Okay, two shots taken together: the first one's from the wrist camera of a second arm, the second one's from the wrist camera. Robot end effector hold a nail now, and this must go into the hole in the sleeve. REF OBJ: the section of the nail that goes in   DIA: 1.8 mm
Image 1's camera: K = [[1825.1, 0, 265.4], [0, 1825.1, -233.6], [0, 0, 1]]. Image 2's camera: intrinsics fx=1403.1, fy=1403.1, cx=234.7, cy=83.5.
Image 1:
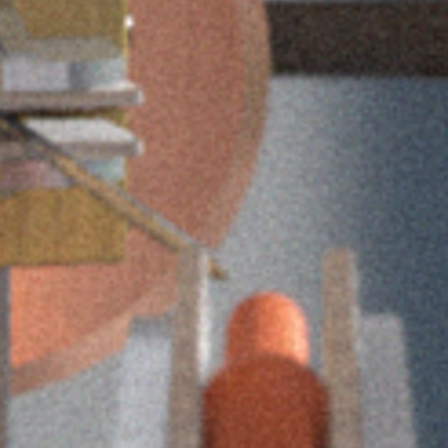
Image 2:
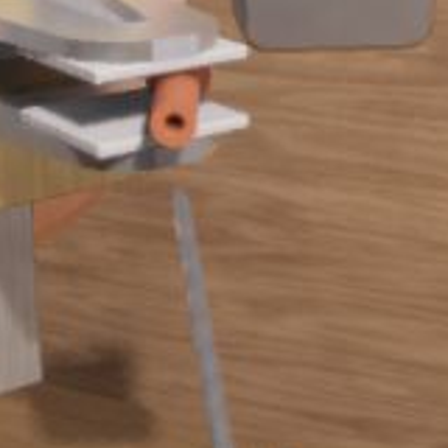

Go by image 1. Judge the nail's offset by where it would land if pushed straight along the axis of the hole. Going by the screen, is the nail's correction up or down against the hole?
The correction is down on the screen.
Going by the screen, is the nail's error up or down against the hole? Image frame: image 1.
The error is up on the screen.
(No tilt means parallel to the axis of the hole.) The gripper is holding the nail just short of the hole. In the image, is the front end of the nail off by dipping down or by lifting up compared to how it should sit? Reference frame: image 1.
down
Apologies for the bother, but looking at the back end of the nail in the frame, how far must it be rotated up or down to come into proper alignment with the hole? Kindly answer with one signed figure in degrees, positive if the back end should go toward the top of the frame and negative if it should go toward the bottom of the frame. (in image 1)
-8°
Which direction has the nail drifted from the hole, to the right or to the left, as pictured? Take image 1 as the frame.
It has drifted to the left.
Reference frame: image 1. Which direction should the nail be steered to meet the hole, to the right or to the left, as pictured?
It should be steered to the right.
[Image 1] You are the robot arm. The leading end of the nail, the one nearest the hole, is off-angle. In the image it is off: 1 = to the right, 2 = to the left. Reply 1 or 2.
1
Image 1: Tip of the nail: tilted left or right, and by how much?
Right by 29°
